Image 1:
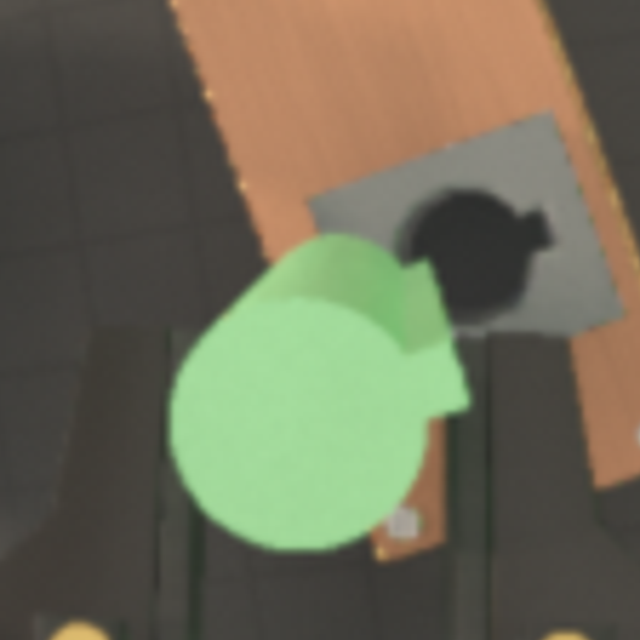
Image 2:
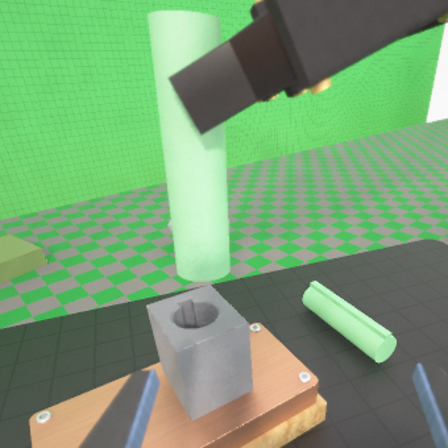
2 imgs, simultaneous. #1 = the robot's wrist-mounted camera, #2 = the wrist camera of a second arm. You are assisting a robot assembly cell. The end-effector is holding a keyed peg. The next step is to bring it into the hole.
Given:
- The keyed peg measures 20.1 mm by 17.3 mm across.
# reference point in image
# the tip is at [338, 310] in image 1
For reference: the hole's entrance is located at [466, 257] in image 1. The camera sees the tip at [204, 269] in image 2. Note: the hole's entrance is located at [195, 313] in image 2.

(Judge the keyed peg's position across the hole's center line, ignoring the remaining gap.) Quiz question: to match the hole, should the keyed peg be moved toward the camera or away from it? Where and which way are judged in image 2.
Away from it
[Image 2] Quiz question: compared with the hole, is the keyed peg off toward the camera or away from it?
Toward it
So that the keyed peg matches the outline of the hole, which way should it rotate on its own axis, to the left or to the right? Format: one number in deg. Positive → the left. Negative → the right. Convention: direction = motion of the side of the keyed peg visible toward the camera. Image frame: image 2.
-2
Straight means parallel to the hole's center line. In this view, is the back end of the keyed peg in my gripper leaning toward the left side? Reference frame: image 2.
No
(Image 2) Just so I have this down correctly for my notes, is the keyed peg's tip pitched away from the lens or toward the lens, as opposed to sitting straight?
Toward
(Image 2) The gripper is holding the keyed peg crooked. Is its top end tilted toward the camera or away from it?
away
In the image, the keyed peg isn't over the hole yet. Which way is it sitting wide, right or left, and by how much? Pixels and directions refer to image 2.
Right, 5.3 mm
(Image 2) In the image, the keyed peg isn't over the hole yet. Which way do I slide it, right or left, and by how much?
Left, 5.3 mm
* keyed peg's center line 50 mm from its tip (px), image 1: [313, 382]
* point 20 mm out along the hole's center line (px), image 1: [462, 260]
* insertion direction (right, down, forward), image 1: [0.12, -0.16, 0.98]
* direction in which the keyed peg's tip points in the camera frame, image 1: [0.05, -0.22, 0.98]
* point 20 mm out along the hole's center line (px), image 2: [188, 269]
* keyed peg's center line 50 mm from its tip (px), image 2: [191, 100]
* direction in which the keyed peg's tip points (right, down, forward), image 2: [-0.03, 0.88, 0.47]
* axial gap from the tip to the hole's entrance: 26.8 mm
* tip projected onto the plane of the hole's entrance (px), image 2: [212, 332]
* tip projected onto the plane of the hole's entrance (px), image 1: [360, 298]
